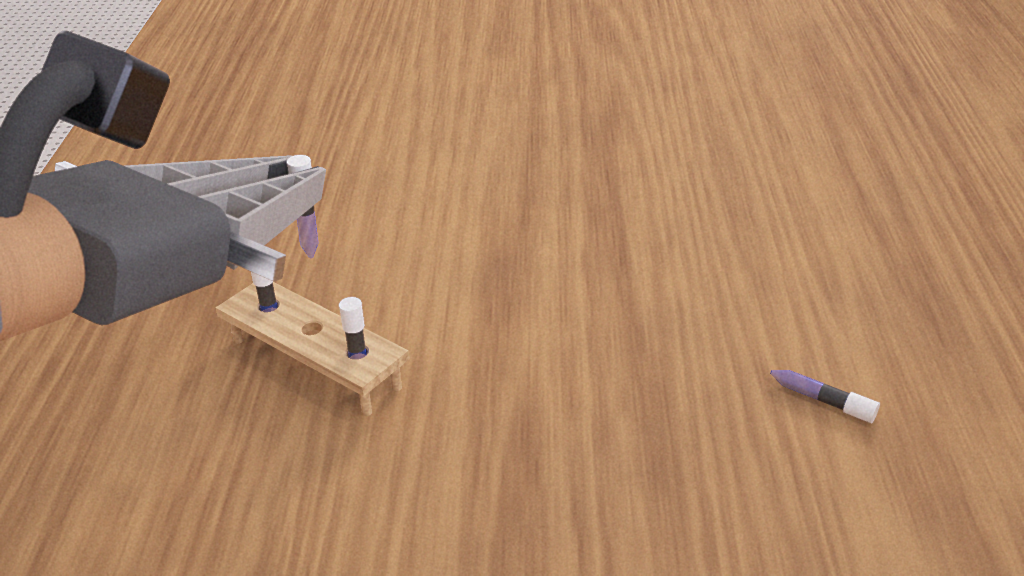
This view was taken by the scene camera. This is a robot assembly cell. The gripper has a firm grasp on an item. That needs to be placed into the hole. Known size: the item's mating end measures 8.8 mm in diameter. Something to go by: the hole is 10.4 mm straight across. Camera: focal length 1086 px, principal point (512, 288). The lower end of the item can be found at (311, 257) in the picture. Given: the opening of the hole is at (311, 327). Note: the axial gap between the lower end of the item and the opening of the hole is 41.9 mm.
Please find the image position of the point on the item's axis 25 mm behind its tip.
(305, 213)

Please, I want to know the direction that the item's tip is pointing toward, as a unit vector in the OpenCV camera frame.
[0.00, 0.81, 0.59]

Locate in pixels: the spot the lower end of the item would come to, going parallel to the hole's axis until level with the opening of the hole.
(322, 324)

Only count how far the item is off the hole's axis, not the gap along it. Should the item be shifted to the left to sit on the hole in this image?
Yes

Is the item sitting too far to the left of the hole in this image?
No

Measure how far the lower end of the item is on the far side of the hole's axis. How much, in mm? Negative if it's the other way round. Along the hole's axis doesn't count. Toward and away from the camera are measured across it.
2

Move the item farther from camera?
No
